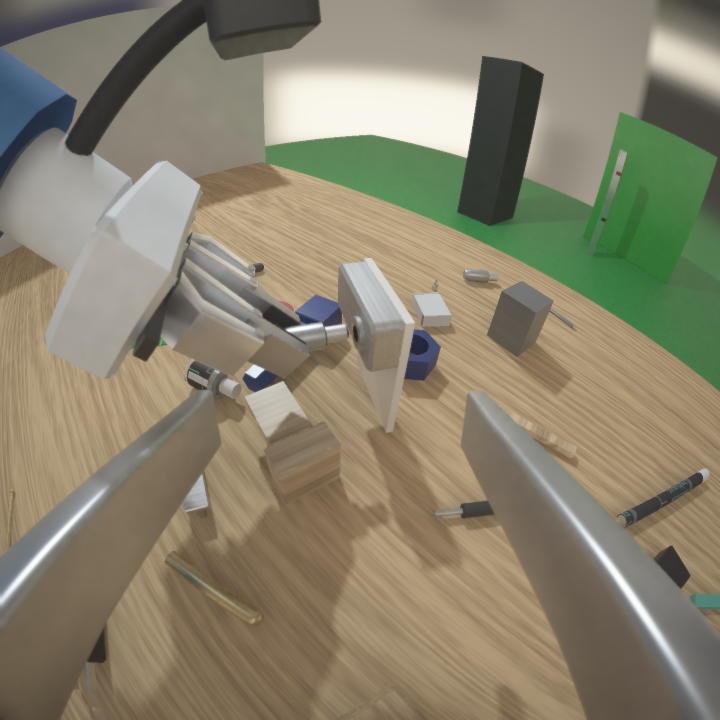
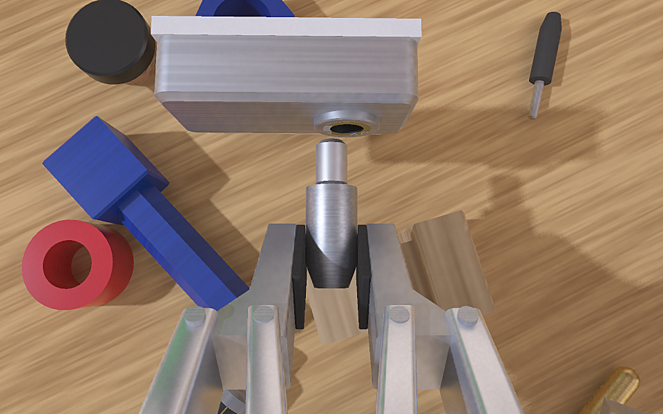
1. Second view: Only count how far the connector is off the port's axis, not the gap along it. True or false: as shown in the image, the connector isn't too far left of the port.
False
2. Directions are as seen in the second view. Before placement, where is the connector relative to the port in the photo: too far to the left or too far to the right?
It's too far to the left.
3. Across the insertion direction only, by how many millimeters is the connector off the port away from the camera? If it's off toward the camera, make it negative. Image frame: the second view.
+1.4 mm
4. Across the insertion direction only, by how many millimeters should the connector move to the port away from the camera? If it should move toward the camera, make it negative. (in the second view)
-1.4 mm
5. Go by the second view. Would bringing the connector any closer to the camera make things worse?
No
